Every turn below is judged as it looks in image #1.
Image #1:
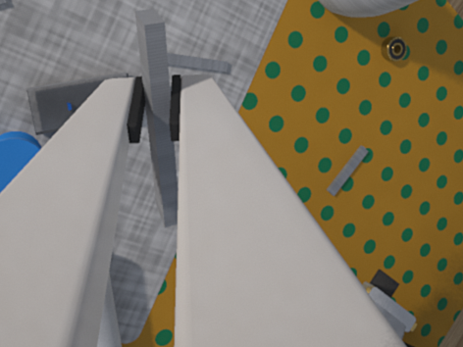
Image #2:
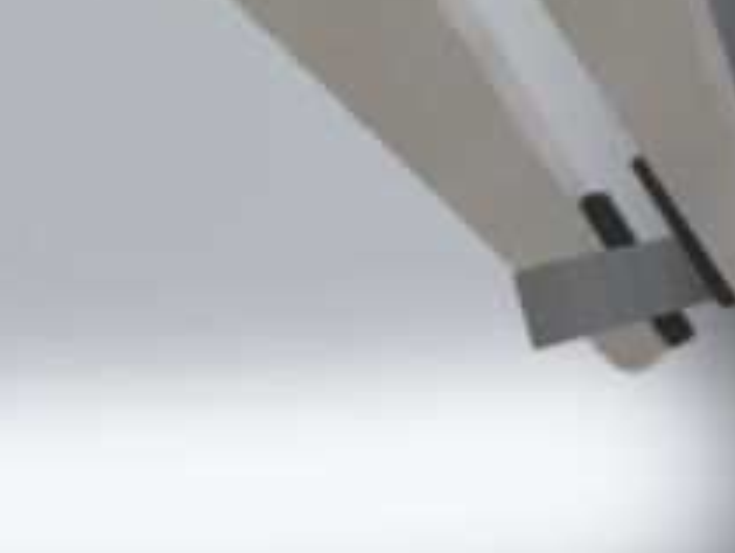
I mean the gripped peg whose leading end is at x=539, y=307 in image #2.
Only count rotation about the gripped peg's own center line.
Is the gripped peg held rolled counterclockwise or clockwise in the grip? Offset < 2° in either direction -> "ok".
counterclockwise
